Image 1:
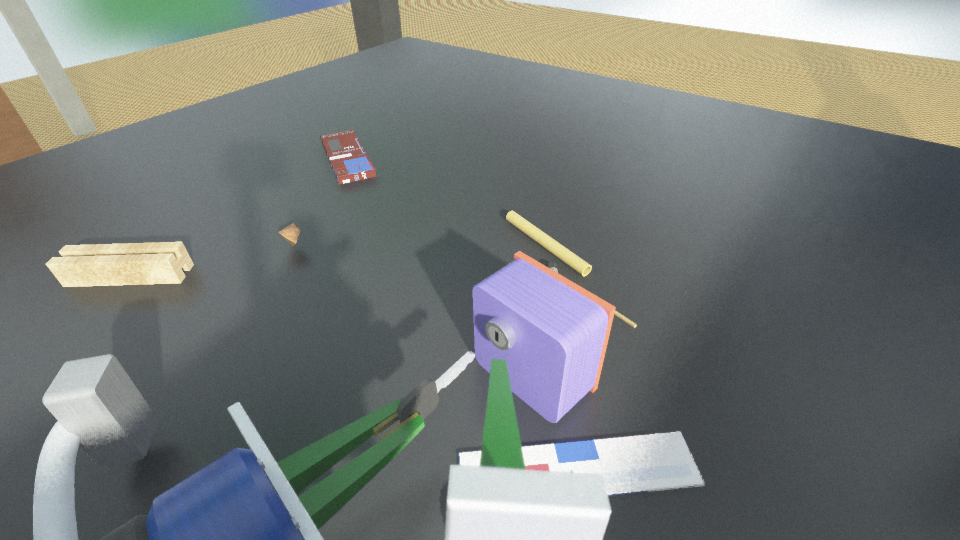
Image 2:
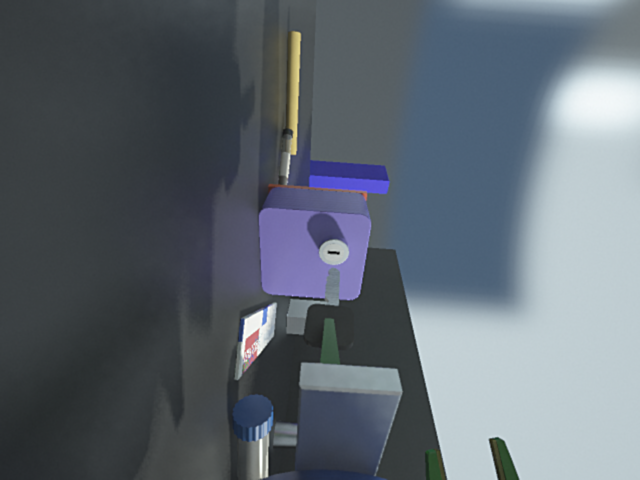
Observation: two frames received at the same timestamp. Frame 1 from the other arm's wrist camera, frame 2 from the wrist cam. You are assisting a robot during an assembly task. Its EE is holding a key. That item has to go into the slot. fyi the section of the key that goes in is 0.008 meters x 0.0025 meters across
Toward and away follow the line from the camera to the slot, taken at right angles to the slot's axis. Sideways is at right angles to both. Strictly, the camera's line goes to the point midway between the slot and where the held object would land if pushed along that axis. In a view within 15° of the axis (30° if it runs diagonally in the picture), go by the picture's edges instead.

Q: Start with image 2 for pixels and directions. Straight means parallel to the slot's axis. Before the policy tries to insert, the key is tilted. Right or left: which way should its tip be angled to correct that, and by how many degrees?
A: Left, 2.9 degrees
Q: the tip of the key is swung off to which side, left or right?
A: right
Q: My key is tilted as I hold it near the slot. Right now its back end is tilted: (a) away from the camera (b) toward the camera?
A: a
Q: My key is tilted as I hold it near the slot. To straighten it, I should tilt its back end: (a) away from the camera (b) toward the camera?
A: b
